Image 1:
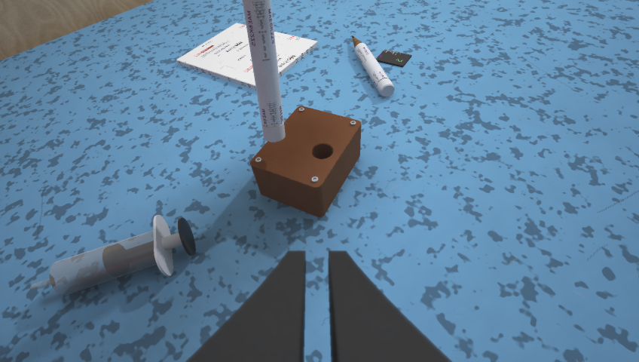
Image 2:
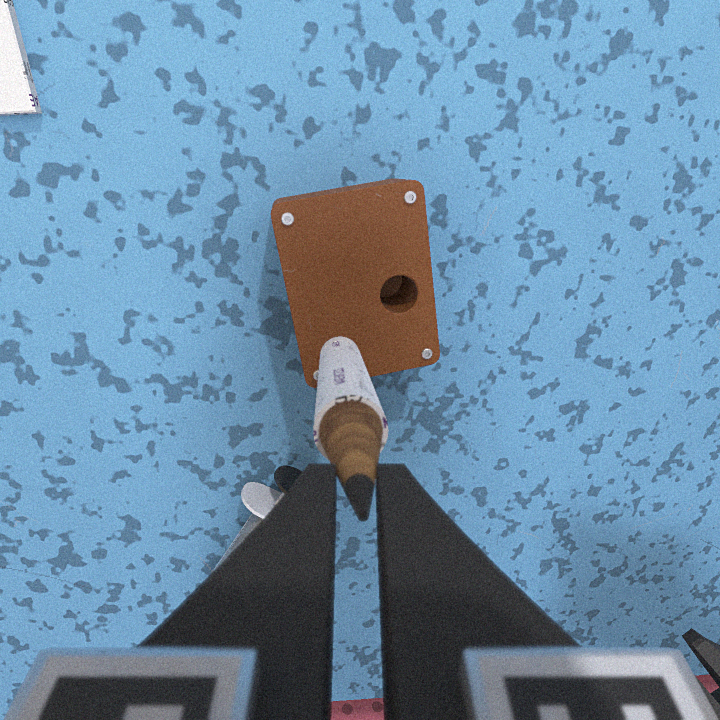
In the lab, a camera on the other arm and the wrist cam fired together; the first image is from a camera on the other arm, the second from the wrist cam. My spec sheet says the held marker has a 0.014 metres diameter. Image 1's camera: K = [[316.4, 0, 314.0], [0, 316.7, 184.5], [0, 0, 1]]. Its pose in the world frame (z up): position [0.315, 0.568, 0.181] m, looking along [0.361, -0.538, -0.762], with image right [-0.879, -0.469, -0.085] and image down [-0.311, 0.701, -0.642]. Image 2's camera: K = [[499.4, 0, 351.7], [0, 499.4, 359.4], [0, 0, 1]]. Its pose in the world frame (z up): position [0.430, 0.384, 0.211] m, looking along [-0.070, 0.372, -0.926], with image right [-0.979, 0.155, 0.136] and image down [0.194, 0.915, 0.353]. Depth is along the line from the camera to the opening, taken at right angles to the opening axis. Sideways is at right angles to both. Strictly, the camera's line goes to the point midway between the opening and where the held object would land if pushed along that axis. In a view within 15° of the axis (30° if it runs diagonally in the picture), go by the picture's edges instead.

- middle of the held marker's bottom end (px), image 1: (274, 137)
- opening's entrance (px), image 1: (322, 150)
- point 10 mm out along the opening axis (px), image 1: (321, 139)
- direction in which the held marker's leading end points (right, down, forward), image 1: [0.04, 0.79, 0.62]
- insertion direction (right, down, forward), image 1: [0.09, 0.64, 0.76]
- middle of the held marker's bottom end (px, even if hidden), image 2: (339, 355)
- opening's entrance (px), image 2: (399, 294)
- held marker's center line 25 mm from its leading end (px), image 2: (341, 369)
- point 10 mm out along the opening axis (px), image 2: (405, 301)
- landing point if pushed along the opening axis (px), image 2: (335, 343)
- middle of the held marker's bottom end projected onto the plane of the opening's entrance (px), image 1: (278, 153)
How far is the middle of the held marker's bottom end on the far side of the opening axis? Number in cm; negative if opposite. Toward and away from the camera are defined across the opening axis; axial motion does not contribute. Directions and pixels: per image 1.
0.45
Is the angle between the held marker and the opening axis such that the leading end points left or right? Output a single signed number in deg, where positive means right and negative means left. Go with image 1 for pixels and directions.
-4
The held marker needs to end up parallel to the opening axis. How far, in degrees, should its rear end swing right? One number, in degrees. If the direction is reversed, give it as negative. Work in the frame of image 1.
-4
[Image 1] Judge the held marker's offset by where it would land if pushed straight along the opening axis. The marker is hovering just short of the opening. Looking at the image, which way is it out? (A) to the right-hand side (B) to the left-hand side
B
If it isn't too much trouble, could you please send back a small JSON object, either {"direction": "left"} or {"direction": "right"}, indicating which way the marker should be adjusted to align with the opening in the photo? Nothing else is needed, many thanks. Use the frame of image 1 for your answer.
{"direction": "right"}
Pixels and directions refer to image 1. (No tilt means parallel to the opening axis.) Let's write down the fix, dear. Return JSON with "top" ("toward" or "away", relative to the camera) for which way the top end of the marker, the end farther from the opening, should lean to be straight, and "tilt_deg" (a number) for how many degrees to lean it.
{"top": "toward", "tilt_deg": 11}
